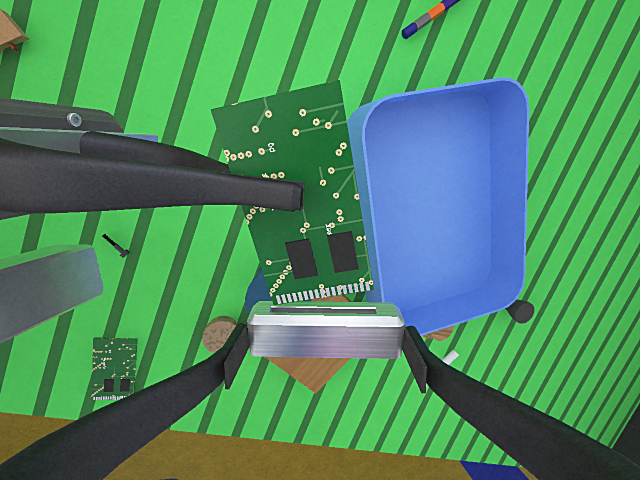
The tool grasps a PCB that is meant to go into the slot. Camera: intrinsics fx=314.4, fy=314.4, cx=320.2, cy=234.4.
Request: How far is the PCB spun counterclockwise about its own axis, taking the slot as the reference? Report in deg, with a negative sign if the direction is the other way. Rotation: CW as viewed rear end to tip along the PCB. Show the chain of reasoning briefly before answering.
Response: Across its tip, its midline runs from (274, 304) to (373, 289)
Matched to the slot, that would run from (273, 304) to (373, 288)
So it's rolled about 1° clockwise
Answer: -1
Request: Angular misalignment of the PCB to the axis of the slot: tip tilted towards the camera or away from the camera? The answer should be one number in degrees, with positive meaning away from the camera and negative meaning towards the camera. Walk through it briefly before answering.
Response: If it were straight, the PCB would be seen about 60° from end-on
It's seen about 56° from end-on
Its rear end leans 60 - 56 = 4° towards the camera, so its tip points away from the camera
Answer: 4
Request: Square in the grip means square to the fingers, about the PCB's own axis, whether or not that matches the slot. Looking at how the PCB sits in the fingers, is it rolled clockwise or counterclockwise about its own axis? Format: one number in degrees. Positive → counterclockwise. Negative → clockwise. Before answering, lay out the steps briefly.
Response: Across its tip, its midline runs from (274, 304) to (373, 289)
Square in the fingers, that would run from (275, 300) to (374, 293)
So it's rolled about 8° counterclockwise
Answer: 8
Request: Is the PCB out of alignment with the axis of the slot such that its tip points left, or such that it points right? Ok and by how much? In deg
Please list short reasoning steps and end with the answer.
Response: Tip at (323, 296)
50 mm back along its center line: (289, 158)
If it were straight, that would be at (323, 152)
The difference has a component of 33.7 px left
At about 3.33 px/mm, that's 33.7 / 3.33 = 10.1 mm
Its rear end leans asin(10.1 / 50) = 12° that way, so its tip points right
Answer: right, 12°
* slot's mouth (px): (323, 309)
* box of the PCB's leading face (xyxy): [273, 287, 374, 305]
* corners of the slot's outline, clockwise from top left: (271, 306), (375, 308), (376, 313), (269, 311)
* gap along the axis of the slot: 5.5 mm
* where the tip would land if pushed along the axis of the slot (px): (323, 310)
